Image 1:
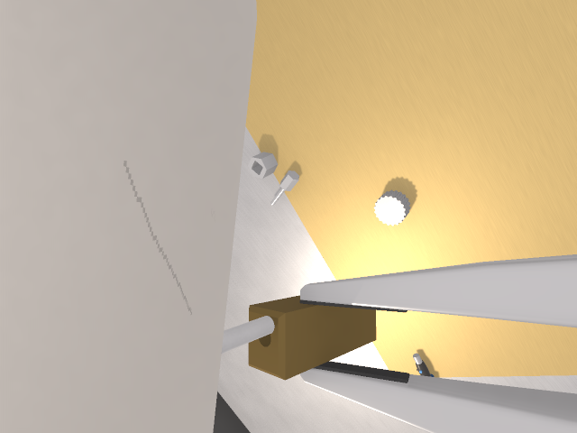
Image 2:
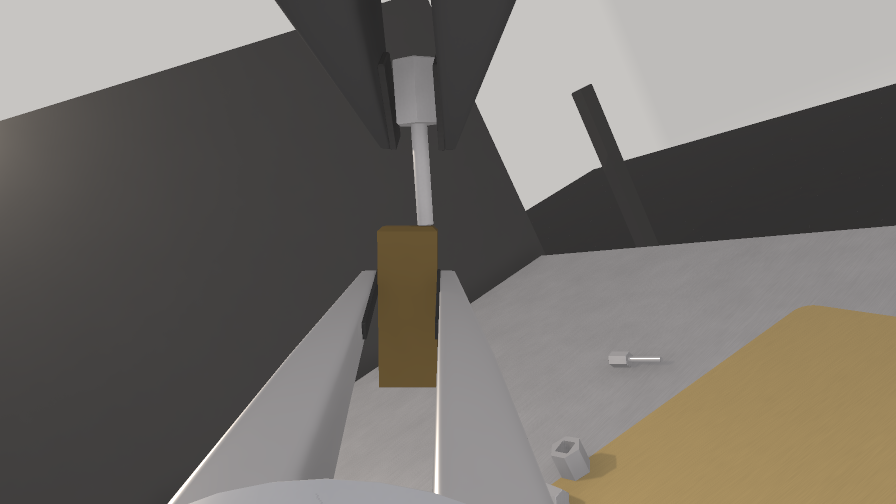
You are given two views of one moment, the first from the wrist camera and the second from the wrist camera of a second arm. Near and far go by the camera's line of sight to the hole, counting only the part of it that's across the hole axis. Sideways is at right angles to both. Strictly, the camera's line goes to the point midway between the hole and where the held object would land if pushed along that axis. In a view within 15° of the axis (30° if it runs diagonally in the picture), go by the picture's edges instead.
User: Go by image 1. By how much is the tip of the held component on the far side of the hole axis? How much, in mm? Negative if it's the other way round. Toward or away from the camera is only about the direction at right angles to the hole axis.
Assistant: -4
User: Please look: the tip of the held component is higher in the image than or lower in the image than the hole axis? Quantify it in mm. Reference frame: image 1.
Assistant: higher, 3 mm
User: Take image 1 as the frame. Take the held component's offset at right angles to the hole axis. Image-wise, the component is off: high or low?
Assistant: High
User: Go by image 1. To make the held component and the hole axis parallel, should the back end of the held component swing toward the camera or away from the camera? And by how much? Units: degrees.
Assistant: away, 2°
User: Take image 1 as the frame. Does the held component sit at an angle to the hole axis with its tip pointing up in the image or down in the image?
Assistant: up
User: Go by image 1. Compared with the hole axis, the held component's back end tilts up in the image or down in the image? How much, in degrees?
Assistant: down, 4°
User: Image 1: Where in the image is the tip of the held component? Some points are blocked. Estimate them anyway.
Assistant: [268, 324]
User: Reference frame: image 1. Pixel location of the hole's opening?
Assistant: [264, 337]
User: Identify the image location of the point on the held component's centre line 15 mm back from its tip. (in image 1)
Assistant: [231, 338]
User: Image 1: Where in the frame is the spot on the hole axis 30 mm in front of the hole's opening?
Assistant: [177, 363]
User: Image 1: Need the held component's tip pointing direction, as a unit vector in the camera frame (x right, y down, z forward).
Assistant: [0.63, -0.02, 0.78]
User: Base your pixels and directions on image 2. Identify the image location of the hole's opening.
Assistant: [413, 225]
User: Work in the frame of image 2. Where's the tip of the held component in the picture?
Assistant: [425, 225]
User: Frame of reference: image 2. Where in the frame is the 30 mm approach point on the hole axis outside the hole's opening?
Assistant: [412, 140]
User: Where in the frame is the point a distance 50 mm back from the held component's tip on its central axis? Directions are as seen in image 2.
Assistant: [415, 76]
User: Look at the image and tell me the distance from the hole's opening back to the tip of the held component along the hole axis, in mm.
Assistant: 0 mm
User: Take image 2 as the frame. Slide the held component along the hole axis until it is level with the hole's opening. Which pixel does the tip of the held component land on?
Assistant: [425, 226]
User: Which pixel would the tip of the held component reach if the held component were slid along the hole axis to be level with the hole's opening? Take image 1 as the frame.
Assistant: [269, 324]
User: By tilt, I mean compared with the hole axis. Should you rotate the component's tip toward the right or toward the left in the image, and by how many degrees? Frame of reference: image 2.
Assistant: Toward the left, 4°
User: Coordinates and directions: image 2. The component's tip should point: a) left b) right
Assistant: a
